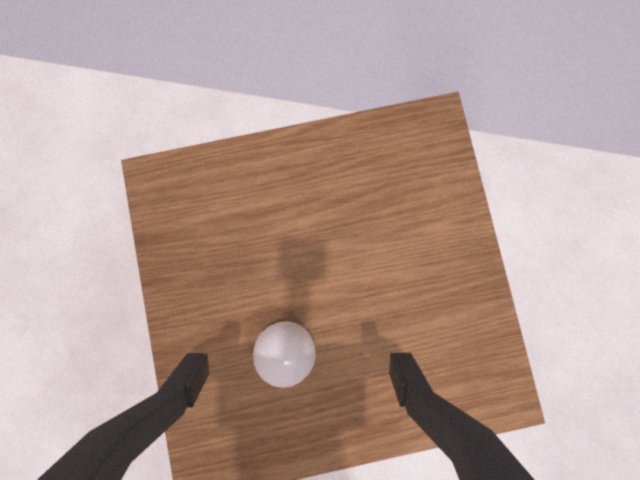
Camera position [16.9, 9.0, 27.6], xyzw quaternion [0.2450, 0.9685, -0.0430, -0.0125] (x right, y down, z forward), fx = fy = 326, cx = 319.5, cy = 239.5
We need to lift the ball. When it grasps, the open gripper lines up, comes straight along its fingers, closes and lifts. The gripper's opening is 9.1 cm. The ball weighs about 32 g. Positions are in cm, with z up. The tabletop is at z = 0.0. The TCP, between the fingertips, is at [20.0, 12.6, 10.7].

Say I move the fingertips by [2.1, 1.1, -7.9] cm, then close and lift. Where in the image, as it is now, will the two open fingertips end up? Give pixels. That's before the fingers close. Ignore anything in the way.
[225, 359] and [348, 359]

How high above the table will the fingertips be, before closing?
2.8 cm

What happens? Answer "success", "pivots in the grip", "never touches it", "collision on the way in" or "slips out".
success

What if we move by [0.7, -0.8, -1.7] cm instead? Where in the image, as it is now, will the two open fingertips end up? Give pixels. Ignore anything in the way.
[202, 347] and [365, 347]

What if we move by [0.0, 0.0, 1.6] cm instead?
[196, 373] and [397, 373]

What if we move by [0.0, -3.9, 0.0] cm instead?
[174, 294] and [352, 294]

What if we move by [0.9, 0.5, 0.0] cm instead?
[196, 380] and [377, 380]

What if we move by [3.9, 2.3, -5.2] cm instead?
[197, 402] and [337, 401]

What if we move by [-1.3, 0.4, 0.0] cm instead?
[235, 356] and [415, 356]

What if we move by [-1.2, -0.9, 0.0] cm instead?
[221, 335] and [401, 334]

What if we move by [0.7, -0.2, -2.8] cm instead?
[213, 352] and [367, 351]
